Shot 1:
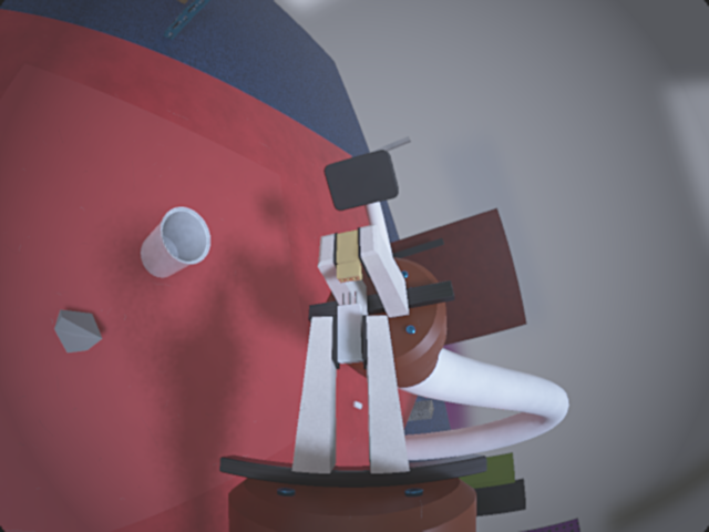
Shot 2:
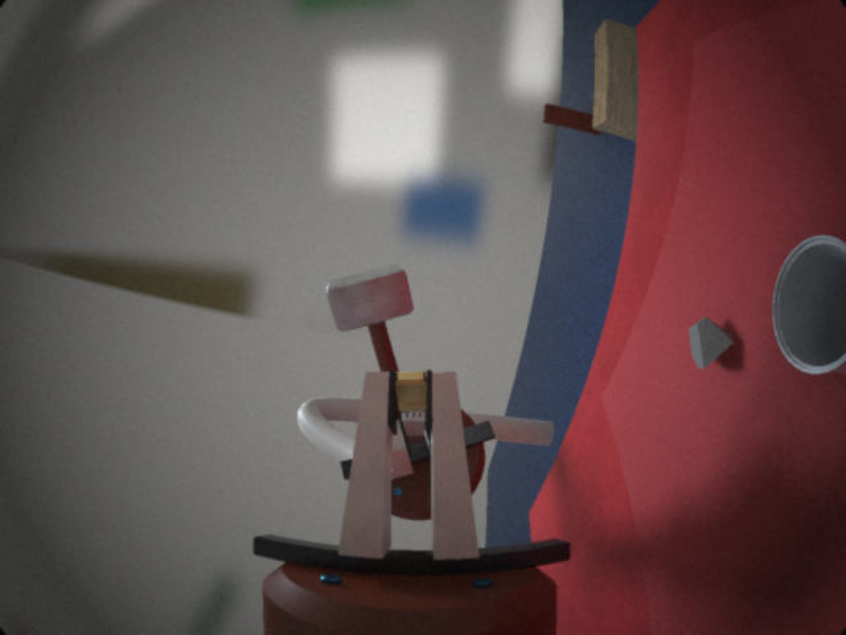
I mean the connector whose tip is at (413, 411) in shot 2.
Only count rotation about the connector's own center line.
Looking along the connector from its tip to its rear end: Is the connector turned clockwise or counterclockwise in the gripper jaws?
Clockwise
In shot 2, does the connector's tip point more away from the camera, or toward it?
Toward
